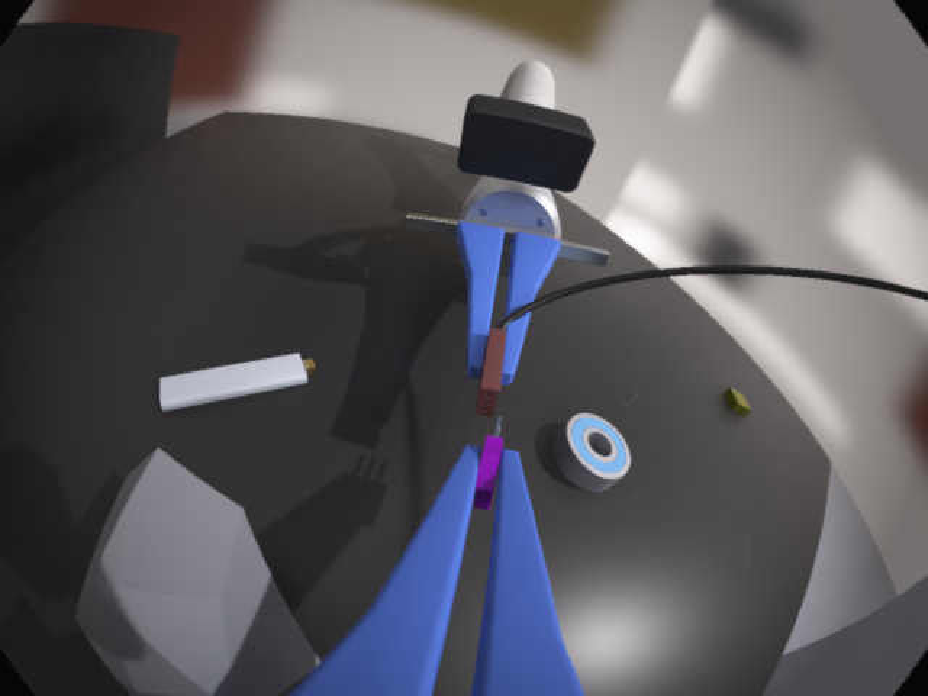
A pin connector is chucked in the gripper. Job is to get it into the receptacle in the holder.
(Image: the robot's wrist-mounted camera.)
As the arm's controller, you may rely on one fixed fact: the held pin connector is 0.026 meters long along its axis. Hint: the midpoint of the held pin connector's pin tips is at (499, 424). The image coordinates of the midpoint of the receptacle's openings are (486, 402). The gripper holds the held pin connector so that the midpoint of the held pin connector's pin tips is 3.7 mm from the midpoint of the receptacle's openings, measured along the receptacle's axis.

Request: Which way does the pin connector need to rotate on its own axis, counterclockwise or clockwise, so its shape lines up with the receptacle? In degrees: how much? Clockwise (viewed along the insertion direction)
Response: 7° clockwise
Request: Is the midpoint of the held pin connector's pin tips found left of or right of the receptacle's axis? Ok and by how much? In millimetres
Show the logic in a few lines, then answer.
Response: Tip at (499, 424), receptacle at (486, 402)
Gap along the axis ≈ 3.7 mm
Pushed straight in, it lands at (500, 415)
Its miss has a component of 15.1 px right
Scale that way ≈ 3.28 px/mm
Offset = 15.1 / 3.28 = 4.6 mm
=> 4.6 mm right
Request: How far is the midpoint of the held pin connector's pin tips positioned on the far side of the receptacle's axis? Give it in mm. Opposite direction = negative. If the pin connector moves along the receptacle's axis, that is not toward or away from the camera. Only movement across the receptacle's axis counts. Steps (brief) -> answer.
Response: Tip at (499, 424), receptacle at (486, 402)
Gap along the axis ≈ 3.7 mm
Pushed straight in, it lands at (500, 415)
Its miss has a component of 10.7 px away from the camera
Scale that way ≈ 2.02 px/mm
Offset = 10.7 / 2.02 = 5.3 mm
=> 5.3
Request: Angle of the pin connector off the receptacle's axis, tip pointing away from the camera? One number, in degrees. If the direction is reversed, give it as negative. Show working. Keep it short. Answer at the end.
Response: Tip at (499, 424)
20 mm back along its center line: (486, 480)
If it were straight, that would be at (492, 483)
The difference has a component of 2.4 px towards the camera
At about 1.61 px/mm, that's 2.4 / 1.61 = 1.5 mm
Its rear end leans asin(1.5 / 20) = 4° that way, so its tip points away from the camera
=> 4
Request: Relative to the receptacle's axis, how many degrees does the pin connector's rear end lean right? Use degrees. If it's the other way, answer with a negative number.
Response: -4
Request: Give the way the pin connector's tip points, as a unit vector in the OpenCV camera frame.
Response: [0.23, -0.59, 0.77]
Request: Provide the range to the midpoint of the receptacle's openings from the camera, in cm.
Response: 10.3 cm
